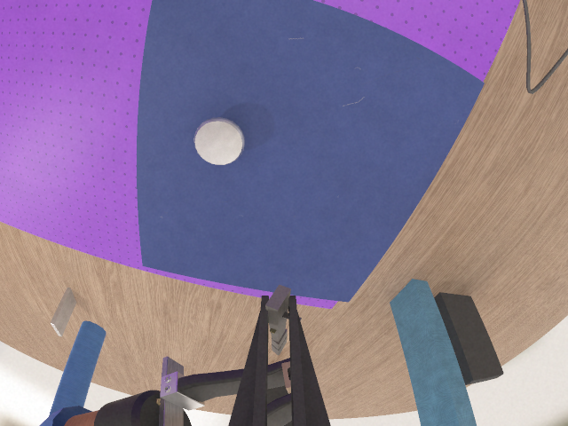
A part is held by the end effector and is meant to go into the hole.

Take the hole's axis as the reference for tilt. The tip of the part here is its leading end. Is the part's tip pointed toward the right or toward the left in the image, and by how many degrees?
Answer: Toward the left, 9.4°
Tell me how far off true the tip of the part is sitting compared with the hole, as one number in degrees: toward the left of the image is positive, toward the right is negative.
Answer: 9.4°
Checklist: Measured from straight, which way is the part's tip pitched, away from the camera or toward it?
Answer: The tip is pitched 4.8° away from the camera.
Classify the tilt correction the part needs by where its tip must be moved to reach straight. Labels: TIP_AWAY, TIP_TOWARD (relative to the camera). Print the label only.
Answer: TIP_TOWARD
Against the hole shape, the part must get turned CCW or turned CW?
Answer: CCW
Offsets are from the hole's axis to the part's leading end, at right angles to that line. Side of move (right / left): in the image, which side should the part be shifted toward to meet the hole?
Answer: Right
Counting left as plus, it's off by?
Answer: 2.5 mm
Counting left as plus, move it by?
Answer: -2.5 mm
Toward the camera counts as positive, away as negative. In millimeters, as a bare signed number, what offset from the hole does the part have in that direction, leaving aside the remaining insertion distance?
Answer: -13.3
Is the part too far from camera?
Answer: Yes
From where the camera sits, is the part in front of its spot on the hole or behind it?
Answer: behind
